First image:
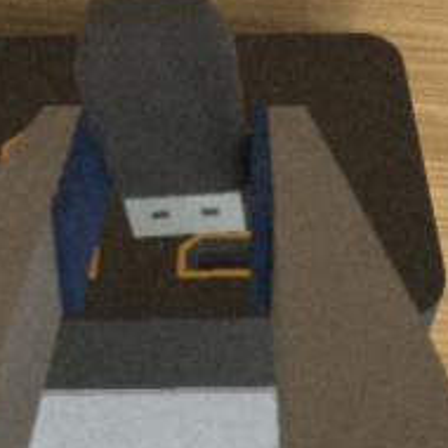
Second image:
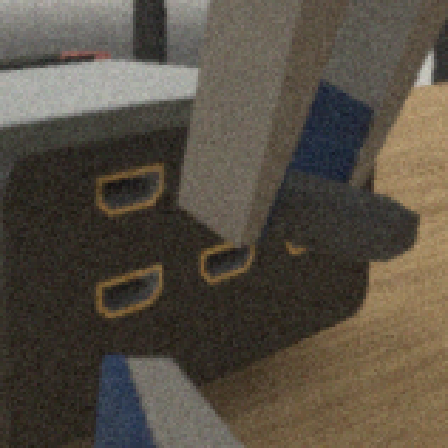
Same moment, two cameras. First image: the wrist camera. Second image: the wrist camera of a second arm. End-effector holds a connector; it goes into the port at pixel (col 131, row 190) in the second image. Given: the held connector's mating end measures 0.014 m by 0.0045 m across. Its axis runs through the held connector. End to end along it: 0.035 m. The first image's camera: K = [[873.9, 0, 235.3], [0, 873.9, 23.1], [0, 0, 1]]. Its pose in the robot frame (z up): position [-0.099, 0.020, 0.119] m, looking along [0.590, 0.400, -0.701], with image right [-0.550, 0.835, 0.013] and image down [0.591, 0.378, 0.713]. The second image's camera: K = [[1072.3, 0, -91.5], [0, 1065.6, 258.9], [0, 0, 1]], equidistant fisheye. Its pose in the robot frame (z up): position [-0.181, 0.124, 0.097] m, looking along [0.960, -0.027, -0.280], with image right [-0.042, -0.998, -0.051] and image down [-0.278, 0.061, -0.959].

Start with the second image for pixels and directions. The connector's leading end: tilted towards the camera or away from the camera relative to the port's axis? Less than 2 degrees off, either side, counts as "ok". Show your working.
Leading end at (211, 182)
30 mm back along its center line: (374, 229)
If it were straight, that would be at (367, 213)
The difference has a component of 11.7 px away from the camera
At about 3.13 px/mm, that's 11.7 / 3.13 = 3.7 mm
Its back end leans asin(3.7 / 30) = 7° that way, so its leading end points towards the camera
Answer: Towards
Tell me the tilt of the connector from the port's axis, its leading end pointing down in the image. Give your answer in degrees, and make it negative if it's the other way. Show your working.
Leading end at (211, 182)
30 mm back along its center line: (374, 229)
If it were straight, that would be at (367, 213)
The difference has a component of 14.2 px down in the image
At about 6.69 px/mm, that's 14.2 / 6.69 = 2.1 mm
Its back end leans asin(2.1 / 30) = 4° that way, so its leading end points up in the image
Answer: -4
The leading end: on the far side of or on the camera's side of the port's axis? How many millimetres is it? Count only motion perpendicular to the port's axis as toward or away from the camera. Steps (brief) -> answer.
The second image: leading end at (211, 182), port at (131, 190)
The first image: leading end at (190, 220), port at (237, 253)
Let g be the gap along the axis, d the offset away from the second image's camera, and s the offset downward in the second image
s ≈ -4.0 mm
In the second image it looks 12.8 mm out along the axis: 0.75 g + 0.66 d + 0.01 s = 12.8
In the first image it looks -6.0 mm across the axis (right is positive): -0.96 d + 0.27 s = -6.0
Solving: g = 12.6 mm, d = 5.1 mm
Answer: Far side, 5.1 mm
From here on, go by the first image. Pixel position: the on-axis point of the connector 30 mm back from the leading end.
(152, 43)
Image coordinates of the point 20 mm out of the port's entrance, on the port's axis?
(237, 170)
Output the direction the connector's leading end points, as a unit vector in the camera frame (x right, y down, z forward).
[0.10, 0.77, 0.63]
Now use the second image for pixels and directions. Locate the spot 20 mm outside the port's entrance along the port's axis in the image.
(223, 210)
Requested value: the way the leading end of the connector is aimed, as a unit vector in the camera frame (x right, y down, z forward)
[-0.66, -0.28, 0.70]
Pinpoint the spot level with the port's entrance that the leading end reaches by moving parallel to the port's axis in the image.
(154, 171)
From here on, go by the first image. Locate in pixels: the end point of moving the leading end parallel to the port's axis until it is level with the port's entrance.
(194, 269)
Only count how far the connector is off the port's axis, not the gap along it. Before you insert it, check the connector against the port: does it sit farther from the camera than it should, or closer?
Closer
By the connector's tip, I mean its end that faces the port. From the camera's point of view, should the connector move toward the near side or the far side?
Toward the far side.
